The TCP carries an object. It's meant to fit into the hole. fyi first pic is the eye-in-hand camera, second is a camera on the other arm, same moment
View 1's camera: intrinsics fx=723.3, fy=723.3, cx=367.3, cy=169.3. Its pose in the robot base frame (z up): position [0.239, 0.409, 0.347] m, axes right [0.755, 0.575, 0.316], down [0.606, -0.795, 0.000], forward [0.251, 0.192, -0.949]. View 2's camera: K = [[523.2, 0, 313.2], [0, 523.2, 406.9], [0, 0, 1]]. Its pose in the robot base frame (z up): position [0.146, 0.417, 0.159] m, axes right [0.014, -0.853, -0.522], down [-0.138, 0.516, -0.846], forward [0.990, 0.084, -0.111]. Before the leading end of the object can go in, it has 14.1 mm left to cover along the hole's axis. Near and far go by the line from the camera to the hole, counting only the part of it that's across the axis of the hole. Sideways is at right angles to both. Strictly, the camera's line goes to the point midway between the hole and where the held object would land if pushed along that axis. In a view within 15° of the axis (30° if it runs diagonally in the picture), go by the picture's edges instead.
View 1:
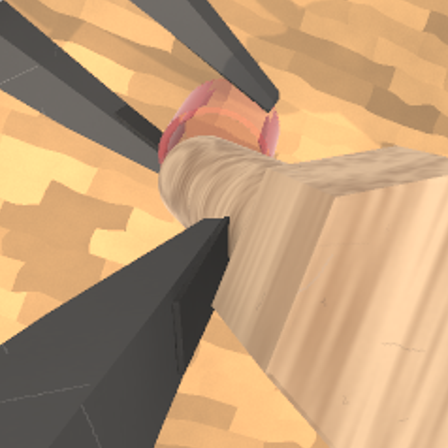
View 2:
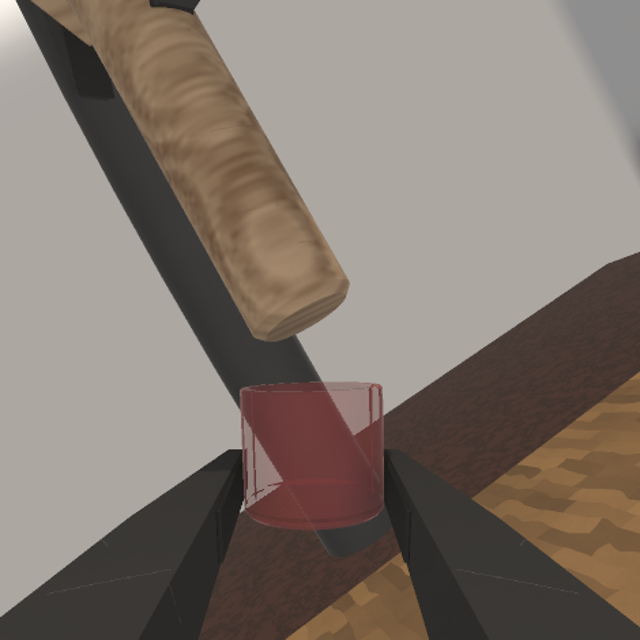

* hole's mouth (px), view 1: [214, 160]
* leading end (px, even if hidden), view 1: [203, 179]
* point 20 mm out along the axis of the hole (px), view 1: [199, 193]
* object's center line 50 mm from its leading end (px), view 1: [263, 219]
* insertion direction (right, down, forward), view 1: [-0.01, -0.42, 0.91]
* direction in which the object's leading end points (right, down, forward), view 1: [-0.43, -0.13, 0.89]
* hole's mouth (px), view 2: [311, 386]
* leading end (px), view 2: [306, 318]
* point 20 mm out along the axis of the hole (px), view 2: [308, 289]
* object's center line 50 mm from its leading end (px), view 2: [192, 115]
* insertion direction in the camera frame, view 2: [0.03, 0.99, 0.11]
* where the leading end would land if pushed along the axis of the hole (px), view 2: [308, 386]
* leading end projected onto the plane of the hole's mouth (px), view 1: [213, 157]
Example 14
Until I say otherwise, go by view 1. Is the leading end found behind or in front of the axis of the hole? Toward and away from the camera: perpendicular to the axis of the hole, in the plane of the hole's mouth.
in front
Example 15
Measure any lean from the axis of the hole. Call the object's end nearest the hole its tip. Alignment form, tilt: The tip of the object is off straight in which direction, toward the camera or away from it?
The tip is off straight by 25° away from the camera.
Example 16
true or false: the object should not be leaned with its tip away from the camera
true
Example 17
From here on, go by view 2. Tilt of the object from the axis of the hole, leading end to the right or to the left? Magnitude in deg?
right, 27°
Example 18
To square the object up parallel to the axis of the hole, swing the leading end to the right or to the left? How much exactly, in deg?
left, 27°
